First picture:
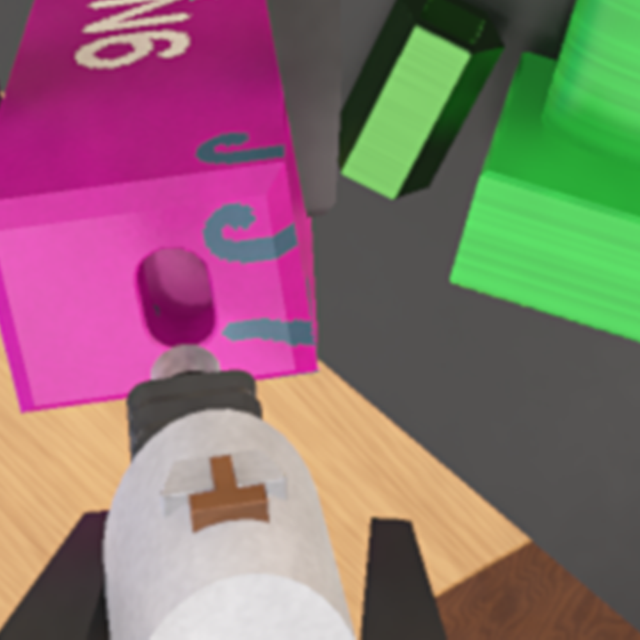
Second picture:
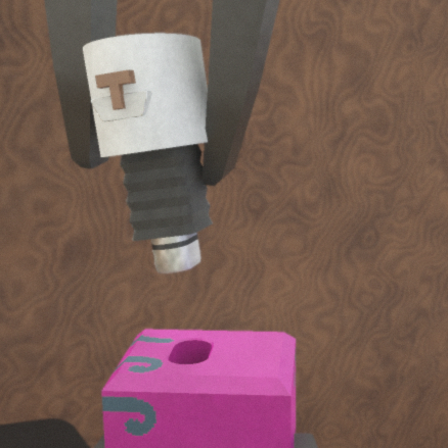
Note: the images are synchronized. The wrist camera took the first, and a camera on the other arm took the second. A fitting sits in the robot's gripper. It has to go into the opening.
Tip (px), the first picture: (185, 391)
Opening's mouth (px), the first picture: (176, 300)
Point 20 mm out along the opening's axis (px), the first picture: (165, 426)
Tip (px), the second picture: (179, 266)
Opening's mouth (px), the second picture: (190, 350)
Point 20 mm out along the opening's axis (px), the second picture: (187, 238)
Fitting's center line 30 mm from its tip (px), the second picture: (151, 88)
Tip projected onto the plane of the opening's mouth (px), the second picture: (182, 349)
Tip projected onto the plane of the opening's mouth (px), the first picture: (192, 300)
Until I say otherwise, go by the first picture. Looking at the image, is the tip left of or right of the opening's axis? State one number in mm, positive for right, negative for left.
1.5
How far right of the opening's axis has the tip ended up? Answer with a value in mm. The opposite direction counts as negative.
1.5
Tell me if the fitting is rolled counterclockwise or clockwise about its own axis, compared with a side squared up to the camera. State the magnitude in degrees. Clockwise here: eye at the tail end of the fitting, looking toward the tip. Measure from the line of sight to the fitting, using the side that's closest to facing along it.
Clockwise, 6 degrees
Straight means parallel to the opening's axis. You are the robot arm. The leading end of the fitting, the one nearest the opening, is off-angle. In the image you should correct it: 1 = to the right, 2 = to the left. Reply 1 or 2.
1
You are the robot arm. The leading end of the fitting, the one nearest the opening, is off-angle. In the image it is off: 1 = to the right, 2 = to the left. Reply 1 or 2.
2
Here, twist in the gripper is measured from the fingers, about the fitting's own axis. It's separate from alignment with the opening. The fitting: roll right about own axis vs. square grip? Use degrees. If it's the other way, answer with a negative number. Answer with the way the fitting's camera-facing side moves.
1
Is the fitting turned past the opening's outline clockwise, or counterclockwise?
clockwise
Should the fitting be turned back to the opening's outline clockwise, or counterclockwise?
counterclockwise
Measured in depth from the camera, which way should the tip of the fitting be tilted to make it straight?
Away from the camera
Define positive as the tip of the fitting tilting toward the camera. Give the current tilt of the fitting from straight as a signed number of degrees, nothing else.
3
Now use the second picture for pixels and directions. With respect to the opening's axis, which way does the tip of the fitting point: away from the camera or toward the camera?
Toward
